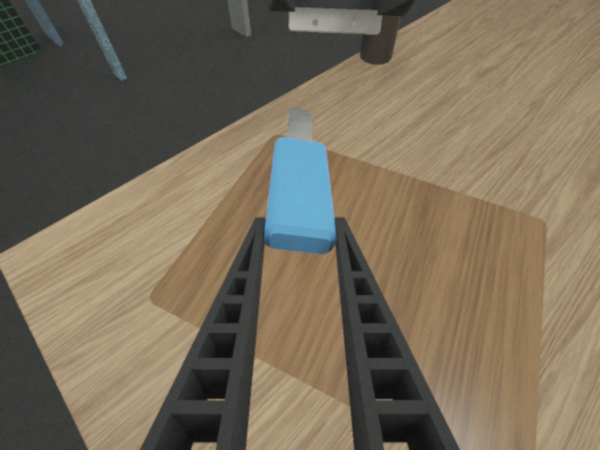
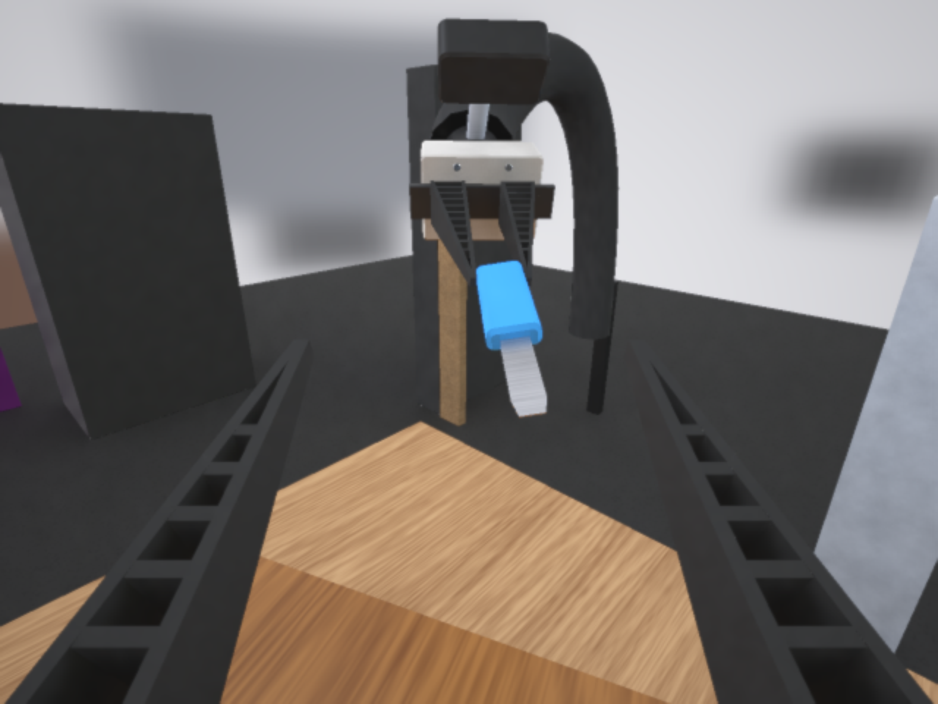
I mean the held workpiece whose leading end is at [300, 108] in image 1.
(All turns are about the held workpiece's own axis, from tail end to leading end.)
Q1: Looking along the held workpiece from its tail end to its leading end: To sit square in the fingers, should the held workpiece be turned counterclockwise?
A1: Yes

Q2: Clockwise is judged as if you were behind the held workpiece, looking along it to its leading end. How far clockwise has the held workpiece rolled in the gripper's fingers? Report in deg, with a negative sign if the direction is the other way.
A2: +9

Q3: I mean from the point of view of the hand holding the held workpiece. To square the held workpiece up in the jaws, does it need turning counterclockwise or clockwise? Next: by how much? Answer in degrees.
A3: 9 degrees counterclockwise
